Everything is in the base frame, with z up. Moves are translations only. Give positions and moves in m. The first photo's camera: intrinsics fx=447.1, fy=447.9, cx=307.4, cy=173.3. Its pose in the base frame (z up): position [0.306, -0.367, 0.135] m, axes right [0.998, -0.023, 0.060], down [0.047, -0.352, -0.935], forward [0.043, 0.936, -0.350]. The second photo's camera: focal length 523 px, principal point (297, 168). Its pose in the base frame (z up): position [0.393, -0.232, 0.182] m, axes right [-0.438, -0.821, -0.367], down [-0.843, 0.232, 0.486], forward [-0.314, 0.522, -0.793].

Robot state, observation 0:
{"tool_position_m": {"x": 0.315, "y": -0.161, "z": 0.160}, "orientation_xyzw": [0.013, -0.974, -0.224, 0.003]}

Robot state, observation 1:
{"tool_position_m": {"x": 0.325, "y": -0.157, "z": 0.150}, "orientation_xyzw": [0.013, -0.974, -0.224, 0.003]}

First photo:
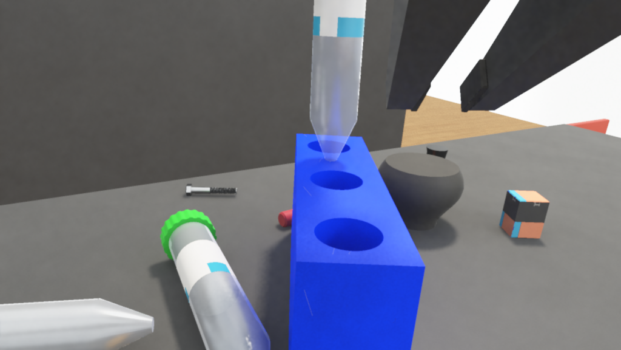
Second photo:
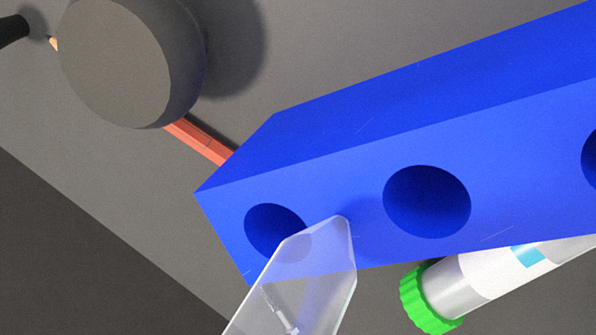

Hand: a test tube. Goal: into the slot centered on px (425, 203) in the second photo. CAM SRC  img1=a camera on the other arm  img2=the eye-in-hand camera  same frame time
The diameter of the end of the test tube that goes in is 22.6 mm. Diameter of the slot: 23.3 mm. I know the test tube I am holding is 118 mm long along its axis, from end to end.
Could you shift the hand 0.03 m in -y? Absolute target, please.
{"x": 0.325, "y": -0.187, "z": 0.150}

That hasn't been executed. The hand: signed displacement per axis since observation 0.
{"x": 0.010, "y": 0.004, "z": -0.010}

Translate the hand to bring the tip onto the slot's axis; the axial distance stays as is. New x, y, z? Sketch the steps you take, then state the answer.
Now at {"x": 0.325, "y": -0.157, "z": 0.150}
Move by {"x": 0.000, "y": -0.026, "z": 0.000}
x: 0.325 + 0.000 = 0.325
y: -0.157 - 0.026 = -0.183
z: 0.150 + 0.000 = 0.150
Final answer: {"x": 0.325, "y": -0.183, "z": 0.150}
